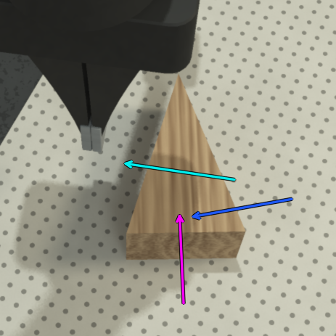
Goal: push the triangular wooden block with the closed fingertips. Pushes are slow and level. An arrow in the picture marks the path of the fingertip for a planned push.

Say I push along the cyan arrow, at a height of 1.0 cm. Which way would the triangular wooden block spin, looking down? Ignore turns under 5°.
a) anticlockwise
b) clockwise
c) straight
a
